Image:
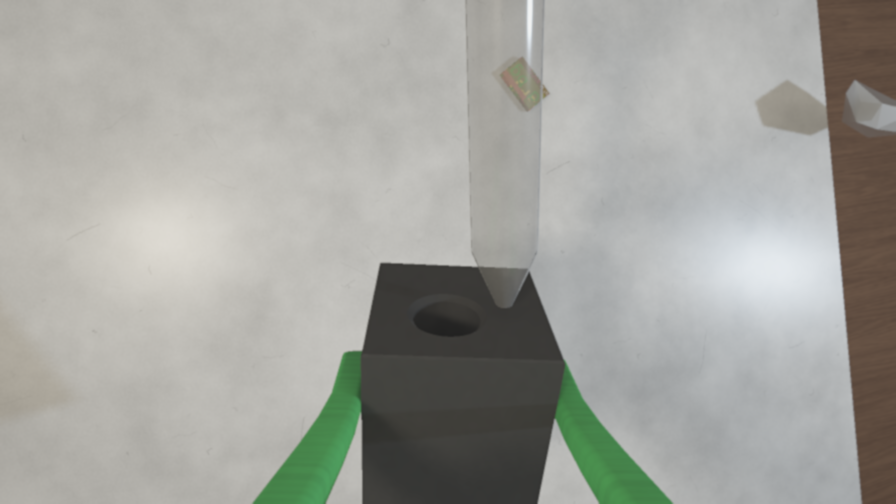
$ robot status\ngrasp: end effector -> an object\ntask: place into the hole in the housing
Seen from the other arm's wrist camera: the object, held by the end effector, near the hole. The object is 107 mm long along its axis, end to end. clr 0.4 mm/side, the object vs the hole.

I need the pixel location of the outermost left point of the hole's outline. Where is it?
(413, 310)
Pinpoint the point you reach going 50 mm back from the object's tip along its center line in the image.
(504, 92)
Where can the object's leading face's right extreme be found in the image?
(512, 304)
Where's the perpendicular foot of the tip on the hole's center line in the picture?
(447, 303)
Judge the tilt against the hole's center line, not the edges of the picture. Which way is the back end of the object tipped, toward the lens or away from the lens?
Away from the lens
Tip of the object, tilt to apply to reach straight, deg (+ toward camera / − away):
-4.0°
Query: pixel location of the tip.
(504, 304)
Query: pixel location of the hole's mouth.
(447, 313)
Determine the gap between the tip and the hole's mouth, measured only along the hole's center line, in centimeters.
0.30 cm
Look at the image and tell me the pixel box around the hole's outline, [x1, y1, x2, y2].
[413, 296, 481, 333]
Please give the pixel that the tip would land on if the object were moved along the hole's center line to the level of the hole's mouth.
(502, 314)
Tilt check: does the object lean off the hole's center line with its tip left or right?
Right
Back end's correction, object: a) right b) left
a
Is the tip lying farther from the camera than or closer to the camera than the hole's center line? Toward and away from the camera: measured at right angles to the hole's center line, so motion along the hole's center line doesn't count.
Farther
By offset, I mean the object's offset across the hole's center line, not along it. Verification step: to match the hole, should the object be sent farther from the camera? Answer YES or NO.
NO
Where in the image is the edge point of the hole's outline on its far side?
(450, 297)
